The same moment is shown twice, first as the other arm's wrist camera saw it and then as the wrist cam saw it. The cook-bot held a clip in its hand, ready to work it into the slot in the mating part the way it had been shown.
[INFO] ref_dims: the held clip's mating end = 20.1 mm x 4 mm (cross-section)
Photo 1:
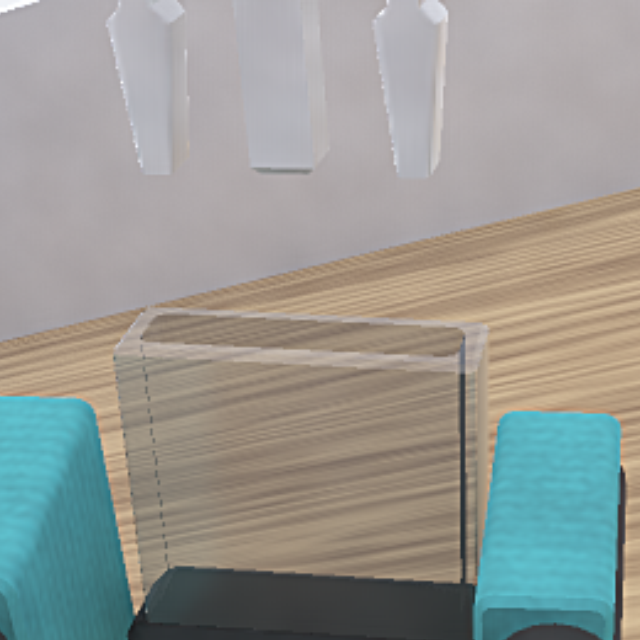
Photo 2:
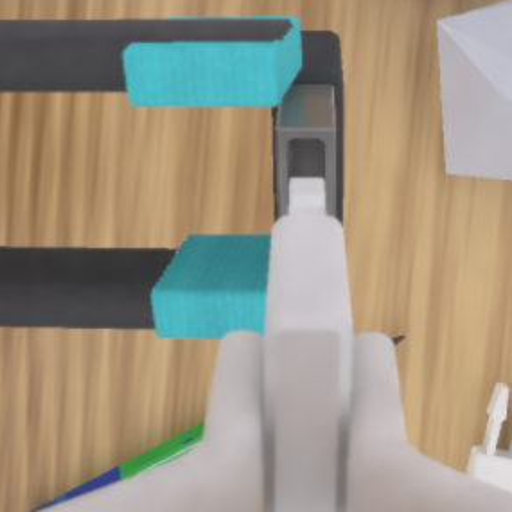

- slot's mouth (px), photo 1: [303, 334]
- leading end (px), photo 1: [291, 166]
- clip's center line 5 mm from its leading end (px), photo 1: [283, 83]
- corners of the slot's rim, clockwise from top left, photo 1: [157, 312], [466, 327], [456, 357], [136, 341]
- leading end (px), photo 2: [305, 248]
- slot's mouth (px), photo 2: [306, 214]
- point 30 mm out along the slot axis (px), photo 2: [303, 324]
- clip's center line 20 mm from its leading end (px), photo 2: [305, 322]
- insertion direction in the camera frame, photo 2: [-0.07, -0.36, 0.93]
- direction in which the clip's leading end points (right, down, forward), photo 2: [-0.09, -0.33, 0.94]
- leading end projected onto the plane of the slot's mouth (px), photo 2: [306, 213]
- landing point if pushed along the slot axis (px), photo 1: [301, 334]
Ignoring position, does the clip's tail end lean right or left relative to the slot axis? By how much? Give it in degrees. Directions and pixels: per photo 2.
1 degree right
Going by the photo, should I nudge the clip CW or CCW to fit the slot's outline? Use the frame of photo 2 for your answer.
Nudge it 2° CCW.
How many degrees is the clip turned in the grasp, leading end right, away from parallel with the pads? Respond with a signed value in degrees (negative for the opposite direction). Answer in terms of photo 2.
-1
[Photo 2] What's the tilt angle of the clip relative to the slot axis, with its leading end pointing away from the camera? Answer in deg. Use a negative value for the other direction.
2
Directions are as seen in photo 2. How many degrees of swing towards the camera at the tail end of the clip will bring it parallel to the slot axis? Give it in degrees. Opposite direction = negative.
-2
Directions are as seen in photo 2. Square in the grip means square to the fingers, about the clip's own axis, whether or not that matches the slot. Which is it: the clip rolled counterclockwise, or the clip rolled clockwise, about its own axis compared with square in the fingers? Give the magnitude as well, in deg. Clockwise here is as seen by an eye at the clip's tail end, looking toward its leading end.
0 degrees
